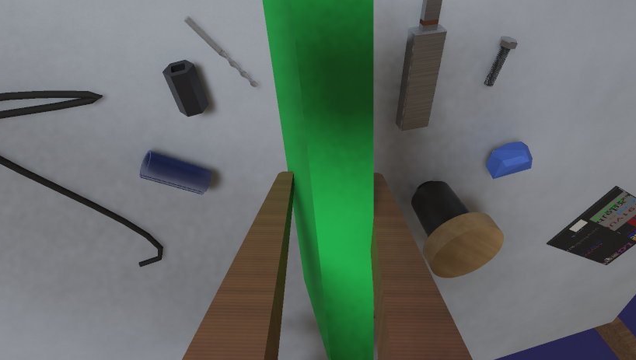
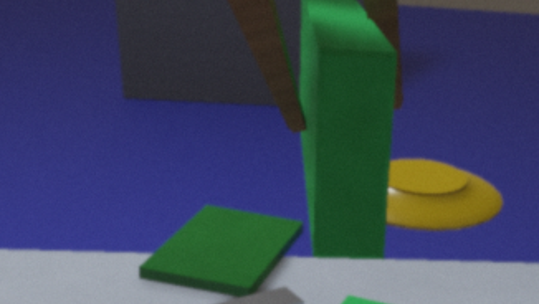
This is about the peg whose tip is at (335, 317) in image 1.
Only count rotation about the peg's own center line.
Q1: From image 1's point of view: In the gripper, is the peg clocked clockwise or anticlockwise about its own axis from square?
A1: anticlockwise
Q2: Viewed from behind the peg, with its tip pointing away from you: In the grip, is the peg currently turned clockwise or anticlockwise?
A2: anticlockwise
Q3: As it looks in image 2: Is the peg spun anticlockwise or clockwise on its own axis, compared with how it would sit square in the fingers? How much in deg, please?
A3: 16.5 degrees clockwise
